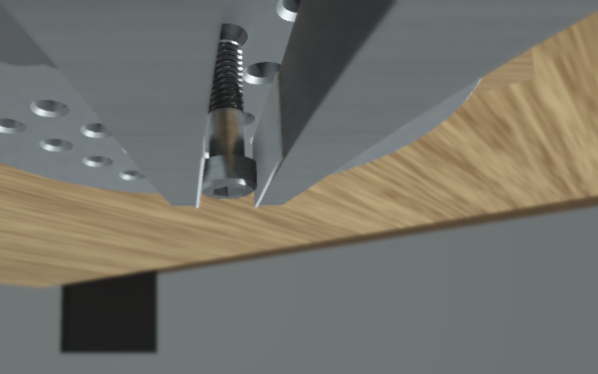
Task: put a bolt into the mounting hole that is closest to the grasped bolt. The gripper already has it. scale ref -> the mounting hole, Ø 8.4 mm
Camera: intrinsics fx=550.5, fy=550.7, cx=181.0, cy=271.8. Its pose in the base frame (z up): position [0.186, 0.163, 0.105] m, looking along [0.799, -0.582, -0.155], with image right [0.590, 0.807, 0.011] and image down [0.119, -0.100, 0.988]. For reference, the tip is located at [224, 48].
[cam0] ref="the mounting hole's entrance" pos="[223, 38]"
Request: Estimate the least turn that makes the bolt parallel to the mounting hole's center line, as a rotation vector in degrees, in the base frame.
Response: [0, 0, 0]
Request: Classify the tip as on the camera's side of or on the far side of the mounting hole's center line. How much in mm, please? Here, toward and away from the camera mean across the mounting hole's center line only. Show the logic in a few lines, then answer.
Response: Tip at [224, 48], mounting hole at [223, 38]
Gap along the axis ≈ 1.8 mm
Pushed straight in, it lands at [223, 41]
Its miss has a component of 2.8 px away from the camera
Scale that way ≈ 2.6 px/mm
Offset = 2.8 / 2.6 = 1.1 mm
Answer: Far side, 1.1 mm
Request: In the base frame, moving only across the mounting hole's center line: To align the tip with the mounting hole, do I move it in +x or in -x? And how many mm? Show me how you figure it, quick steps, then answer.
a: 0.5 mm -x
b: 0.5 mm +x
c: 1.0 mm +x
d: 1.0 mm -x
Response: Move right ≈ -0.2 mm, along [0.52, 0.86, 0.00]
Move away from the camera ≈ -1.1 mm, along [0.86, -0.52, 0.00]
x: -0.2 × 0.52 + -1.1 × 0.86 = -1.0 mm
Answer: d
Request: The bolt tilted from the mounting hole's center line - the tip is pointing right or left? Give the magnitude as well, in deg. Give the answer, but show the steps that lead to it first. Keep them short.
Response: Tip at [224, 48]
30 mm back along its center line: [227, 180]
If it were straight, that would be at [227, 180]
The difference has a component of 0.0 px left
At about 4.76 px/mm, that's 0.0 / 4.76 = 0.0 mm
Its rear end leans asin(0.0 / 30) = 0° that way
Answer: 0°
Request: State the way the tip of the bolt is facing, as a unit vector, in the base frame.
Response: [0.00, 0.00, -1.00]
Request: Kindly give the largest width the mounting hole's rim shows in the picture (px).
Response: 38 px
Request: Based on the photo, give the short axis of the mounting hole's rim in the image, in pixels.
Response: 22 px
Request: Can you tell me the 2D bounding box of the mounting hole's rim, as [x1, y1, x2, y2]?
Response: [203, 26, 242, 49]
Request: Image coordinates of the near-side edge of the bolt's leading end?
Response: [223, 38]
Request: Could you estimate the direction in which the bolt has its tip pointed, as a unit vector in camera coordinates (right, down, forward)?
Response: [-0.01, -0.99, 0.15]
